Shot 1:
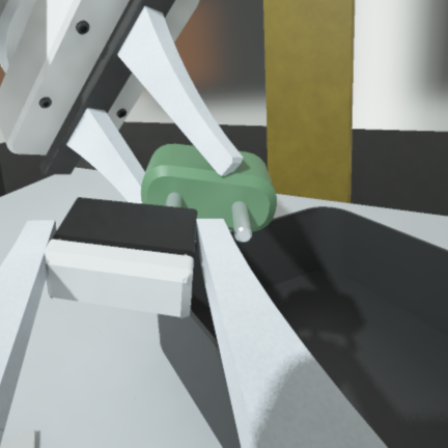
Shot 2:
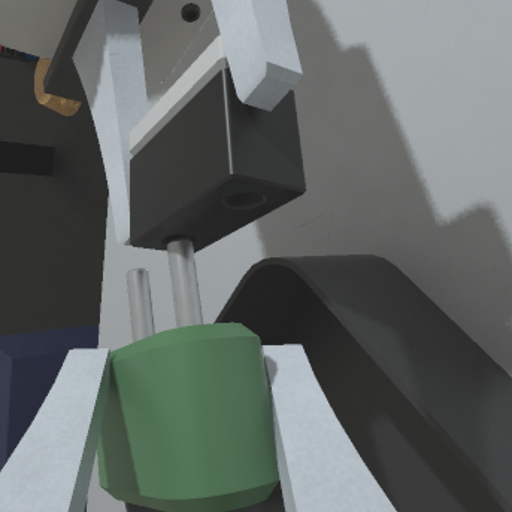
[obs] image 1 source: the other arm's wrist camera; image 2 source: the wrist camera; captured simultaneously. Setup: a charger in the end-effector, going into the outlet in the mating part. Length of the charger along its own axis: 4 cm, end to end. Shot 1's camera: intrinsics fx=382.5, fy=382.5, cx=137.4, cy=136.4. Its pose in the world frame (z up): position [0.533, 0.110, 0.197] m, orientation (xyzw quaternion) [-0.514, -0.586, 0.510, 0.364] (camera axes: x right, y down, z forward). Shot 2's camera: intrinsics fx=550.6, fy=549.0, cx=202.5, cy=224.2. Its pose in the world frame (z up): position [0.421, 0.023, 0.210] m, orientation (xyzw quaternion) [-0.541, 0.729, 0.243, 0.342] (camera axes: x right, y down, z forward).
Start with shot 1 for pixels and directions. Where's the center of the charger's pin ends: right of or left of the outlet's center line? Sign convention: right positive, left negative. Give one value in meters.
0.0185
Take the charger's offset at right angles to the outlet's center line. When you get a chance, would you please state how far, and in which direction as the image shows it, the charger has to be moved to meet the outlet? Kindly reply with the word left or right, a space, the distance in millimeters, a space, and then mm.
left 18.5 mm
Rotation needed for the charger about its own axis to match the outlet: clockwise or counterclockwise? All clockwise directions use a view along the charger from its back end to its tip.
clockwise
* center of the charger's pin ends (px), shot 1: [206, 230]
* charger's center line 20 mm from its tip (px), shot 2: [169, 368]
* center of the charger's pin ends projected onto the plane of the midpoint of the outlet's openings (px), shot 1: [206, 231]
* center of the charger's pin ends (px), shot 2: [156, 256]
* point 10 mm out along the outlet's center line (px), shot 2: [212, 285]
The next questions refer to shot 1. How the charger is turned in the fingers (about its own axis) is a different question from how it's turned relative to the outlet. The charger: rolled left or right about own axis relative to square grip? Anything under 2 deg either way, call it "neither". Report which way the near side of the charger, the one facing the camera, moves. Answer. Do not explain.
left
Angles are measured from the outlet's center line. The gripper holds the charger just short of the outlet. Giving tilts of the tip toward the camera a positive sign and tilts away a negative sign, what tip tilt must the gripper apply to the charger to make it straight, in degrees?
-5°
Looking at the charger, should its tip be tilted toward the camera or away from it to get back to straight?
away
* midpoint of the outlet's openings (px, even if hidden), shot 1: [135, 222]
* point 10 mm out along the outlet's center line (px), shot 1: [142, 202]
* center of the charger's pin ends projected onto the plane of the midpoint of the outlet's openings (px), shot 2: [156, 255]
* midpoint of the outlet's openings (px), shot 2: [209, 222]
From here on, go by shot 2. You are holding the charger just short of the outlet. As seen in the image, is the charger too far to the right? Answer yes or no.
No
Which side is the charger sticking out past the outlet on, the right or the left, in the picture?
left
